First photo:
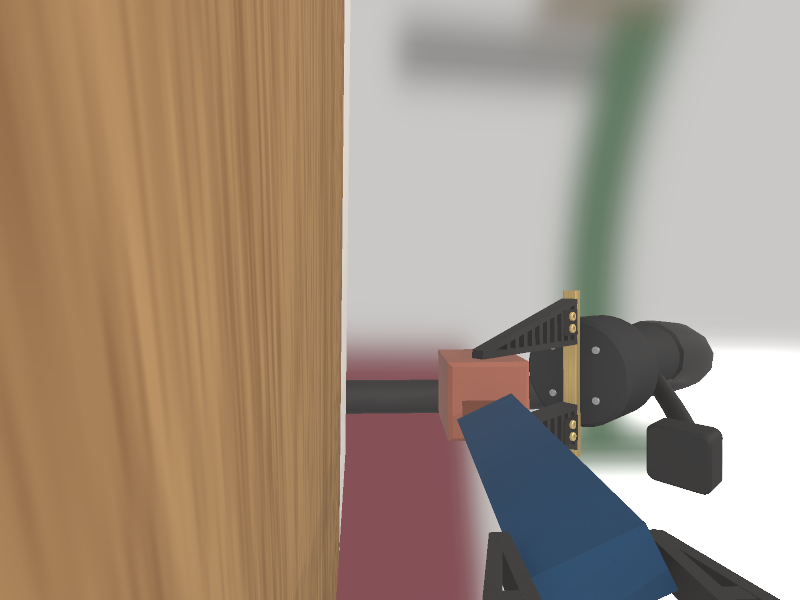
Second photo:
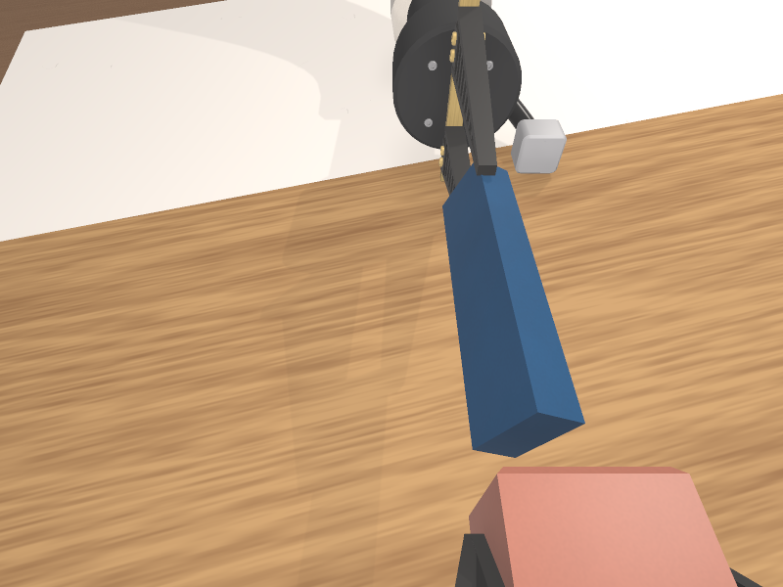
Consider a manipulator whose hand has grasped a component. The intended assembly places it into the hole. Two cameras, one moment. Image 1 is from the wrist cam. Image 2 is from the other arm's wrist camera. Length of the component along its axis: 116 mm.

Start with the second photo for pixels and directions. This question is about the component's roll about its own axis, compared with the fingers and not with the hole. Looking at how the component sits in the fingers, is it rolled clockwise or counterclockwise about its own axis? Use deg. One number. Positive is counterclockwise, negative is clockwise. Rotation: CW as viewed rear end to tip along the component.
26

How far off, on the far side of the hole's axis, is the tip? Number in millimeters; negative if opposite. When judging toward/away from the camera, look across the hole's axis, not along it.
3

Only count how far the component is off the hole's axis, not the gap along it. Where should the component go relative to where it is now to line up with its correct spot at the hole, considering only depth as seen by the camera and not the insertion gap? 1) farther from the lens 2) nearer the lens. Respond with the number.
2

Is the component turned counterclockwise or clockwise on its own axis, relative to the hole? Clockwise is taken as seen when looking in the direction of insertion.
Counterclockwise

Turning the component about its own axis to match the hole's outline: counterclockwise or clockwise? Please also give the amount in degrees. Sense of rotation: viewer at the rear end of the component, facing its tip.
26° clockwise

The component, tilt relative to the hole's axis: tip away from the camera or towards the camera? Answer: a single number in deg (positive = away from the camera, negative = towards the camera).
-1

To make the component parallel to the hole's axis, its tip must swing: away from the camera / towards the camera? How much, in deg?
1° away

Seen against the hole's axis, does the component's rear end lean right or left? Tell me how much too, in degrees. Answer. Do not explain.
0°

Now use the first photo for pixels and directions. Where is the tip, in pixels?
[491, 421]

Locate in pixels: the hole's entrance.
[490, 416]

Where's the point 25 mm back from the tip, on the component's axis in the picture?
[502, 438]

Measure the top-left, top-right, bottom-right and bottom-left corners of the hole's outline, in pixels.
[462, 400], [519, 400], [519, 431], [462, 432]

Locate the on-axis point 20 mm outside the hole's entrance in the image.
[500, 428]

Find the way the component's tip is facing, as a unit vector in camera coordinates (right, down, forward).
[0.01, -0.02, 1.00]

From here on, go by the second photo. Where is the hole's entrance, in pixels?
[532, 488]

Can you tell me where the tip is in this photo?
[525, 437]

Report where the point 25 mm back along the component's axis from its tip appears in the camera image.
[509, 360]

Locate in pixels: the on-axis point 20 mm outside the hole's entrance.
[517, 413]

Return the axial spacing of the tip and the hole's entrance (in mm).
14

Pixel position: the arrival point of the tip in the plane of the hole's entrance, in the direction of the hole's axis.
[536, 491]

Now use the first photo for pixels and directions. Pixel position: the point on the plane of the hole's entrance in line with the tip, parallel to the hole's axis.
[485, 412]

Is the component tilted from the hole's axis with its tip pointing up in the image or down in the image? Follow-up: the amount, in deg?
0°
